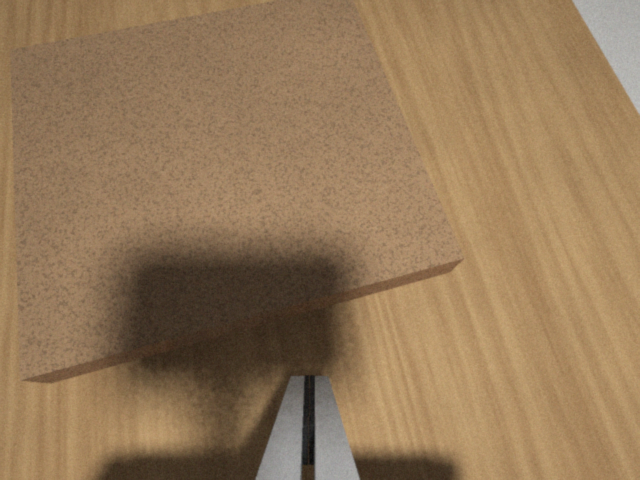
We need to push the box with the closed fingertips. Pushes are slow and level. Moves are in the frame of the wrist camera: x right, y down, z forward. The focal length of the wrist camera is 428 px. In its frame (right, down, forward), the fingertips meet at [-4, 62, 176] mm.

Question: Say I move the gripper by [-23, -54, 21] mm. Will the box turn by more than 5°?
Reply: No.

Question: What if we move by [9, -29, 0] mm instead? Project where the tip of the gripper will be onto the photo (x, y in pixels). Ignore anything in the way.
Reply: [332, 320]

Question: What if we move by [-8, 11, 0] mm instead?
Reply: [289, 419]

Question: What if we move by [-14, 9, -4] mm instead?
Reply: [275, 418]

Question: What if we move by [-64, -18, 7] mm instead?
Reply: [159, 343]
